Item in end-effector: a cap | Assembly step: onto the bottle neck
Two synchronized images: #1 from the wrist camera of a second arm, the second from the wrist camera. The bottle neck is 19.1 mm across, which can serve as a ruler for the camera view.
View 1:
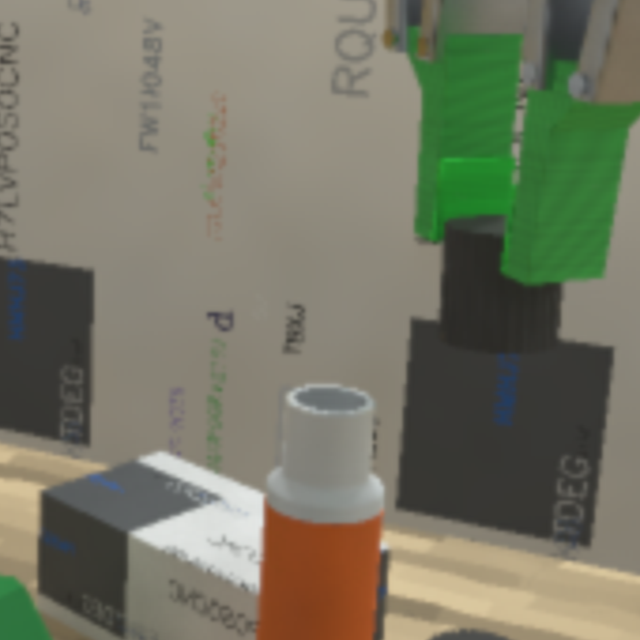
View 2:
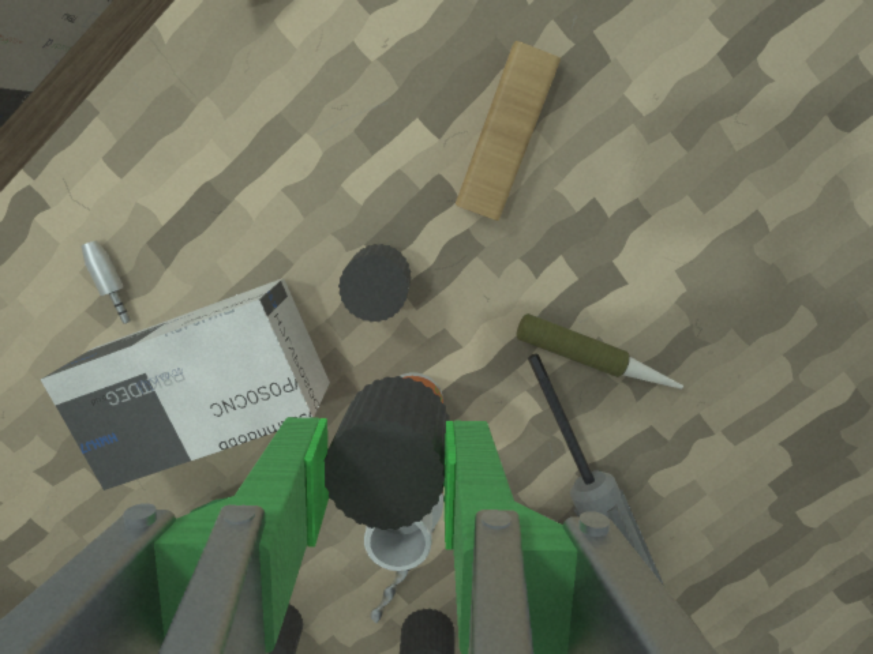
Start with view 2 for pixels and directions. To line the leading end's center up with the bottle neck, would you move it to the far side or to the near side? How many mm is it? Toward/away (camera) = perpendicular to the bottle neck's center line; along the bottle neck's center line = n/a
Far side, 41 mm
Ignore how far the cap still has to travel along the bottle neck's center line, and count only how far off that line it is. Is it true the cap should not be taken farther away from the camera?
No
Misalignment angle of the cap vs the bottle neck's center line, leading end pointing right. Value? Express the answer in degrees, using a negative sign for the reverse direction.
3
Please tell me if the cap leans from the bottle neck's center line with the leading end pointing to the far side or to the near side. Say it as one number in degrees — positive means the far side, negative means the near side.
0
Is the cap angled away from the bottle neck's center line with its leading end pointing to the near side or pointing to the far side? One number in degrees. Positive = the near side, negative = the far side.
0
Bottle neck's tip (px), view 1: (330, 399)
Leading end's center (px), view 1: (497, 339)
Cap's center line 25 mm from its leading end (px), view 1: (504, 228)
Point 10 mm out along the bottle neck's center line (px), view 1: (333, 354)
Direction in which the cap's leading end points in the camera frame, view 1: [0.00, 0.97, 0.22]
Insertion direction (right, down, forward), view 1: [-0.03, 0.96, 0.27]
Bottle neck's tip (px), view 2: (397, 542)
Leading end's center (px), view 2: (398, 424)
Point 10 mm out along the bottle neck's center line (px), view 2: (395, 565)
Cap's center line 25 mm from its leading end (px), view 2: (383, 474)
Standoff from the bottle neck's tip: 10 mm
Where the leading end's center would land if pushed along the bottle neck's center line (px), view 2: (400, 408)
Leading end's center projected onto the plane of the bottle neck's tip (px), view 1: (493, 382)
